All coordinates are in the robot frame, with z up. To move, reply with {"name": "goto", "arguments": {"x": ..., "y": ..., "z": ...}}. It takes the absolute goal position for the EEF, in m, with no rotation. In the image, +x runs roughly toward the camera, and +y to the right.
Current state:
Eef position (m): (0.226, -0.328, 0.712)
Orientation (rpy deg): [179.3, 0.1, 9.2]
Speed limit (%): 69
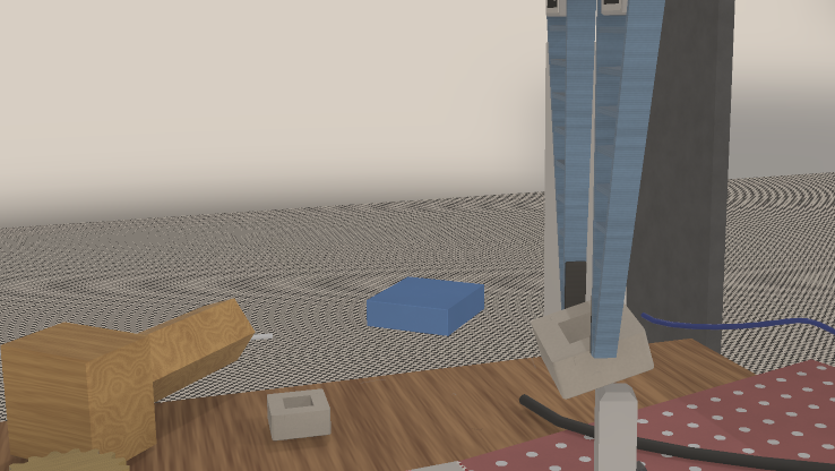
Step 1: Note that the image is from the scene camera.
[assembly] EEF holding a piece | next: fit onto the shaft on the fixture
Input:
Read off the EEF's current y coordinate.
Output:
-0.328
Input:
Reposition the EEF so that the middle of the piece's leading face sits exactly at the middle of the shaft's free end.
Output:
{"name": "goto", "arguments": {"x": 0.218, "y": -0.321, "z": 0.701}}
